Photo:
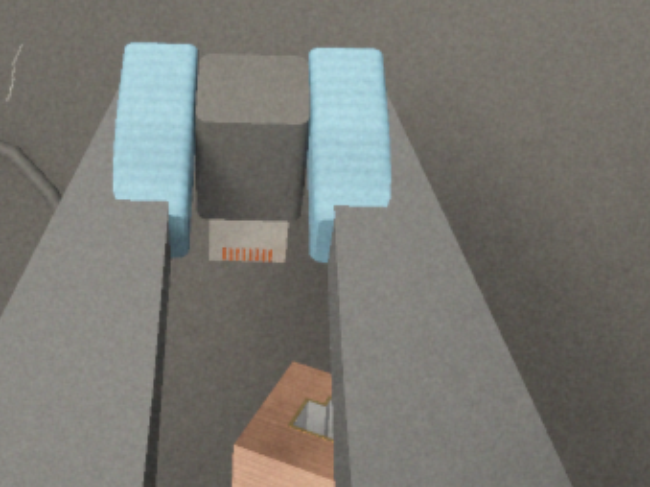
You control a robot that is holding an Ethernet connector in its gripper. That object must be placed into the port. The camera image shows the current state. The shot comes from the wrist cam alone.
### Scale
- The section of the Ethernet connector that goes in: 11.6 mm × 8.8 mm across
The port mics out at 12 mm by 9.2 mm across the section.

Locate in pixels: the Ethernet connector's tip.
[247, 243]
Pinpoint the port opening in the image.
[333, 424]
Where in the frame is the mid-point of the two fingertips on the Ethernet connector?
[253, 69]
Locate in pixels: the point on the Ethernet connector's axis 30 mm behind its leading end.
[251, 123]
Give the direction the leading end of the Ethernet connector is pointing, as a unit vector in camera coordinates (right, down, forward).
[-0.01, 0.68, 0.73]
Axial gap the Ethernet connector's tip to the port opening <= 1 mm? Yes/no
no
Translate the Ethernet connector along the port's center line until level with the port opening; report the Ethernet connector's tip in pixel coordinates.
[239, 428]
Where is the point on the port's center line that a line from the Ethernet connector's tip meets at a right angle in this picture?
[347, 240]
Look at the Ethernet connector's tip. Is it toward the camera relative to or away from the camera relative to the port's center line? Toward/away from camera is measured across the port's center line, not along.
toward
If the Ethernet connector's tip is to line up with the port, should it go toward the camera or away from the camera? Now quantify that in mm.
away, 3.1 mm
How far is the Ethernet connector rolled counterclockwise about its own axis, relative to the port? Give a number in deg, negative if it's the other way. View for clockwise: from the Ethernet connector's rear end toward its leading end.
+25.2
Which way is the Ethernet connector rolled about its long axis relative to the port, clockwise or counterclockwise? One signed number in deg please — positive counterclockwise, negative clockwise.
+25.2
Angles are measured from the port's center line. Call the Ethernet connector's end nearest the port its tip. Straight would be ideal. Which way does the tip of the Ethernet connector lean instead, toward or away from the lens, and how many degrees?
Away from the lens, 27.7°
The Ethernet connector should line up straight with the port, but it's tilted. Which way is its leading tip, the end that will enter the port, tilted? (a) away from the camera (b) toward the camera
a
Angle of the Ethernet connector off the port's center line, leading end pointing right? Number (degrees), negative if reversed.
-1.4
